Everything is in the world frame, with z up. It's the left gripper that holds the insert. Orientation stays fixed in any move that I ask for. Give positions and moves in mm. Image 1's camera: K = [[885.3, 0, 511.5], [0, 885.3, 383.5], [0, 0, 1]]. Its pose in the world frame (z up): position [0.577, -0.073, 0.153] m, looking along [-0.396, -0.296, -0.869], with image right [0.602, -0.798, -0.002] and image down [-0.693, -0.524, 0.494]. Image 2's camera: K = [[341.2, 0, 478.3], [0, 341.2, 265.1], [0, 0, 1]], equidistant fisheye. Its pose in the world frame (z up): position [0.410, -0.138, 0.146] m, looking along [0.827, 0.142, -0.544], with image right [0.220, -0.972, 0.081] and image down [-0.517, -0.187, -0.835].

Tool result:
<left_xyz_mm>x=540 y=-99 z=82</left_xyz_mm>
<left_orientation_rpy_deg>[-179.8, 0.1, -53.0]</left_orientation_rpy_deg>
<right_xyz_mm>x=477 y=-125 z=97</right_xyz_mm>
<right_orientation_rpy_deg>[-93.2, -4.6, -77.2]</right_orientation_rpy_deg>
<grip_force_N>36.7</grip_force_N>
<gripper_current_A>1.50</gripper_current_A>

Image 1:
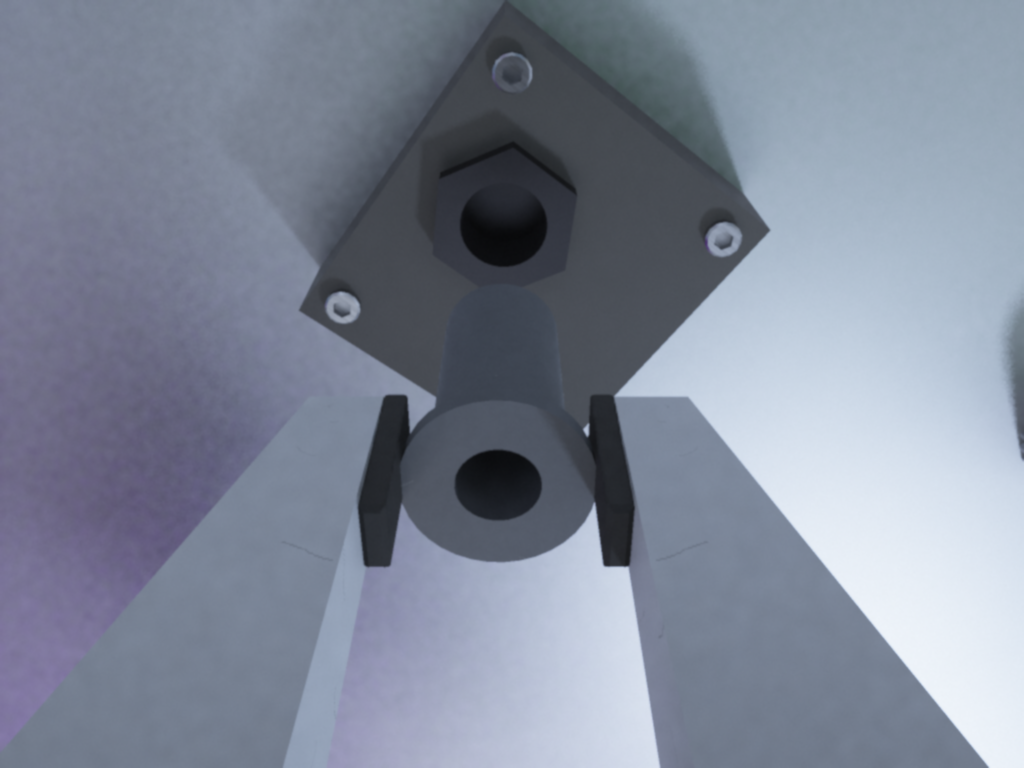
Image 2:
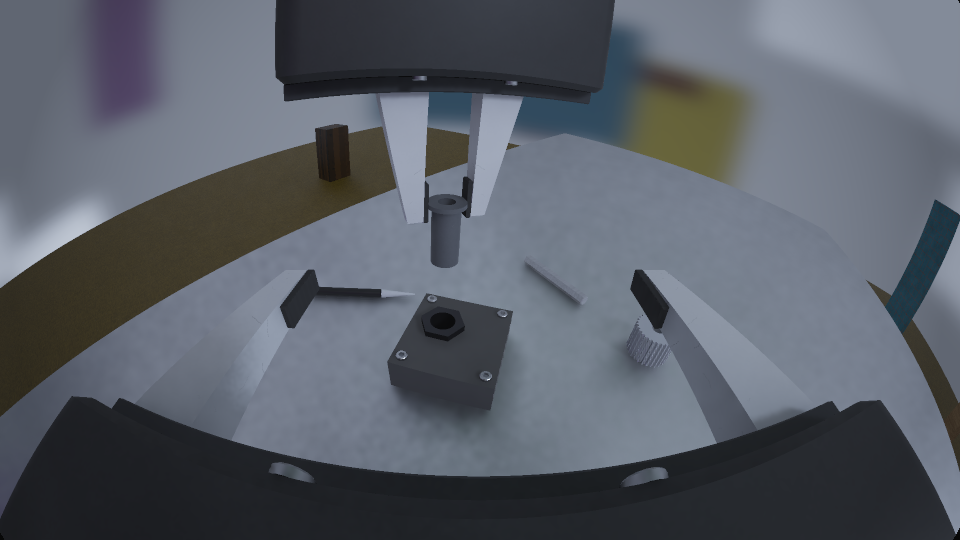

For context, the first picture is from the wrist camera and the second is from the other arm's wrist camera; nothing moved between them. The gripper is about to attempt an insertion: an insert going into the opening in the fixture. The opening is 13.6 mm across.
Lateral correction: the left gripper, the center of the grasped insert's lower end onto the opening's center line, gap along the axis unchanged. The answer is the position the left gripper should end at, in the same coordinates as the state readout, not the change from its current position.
x=540 y=-99 z=82
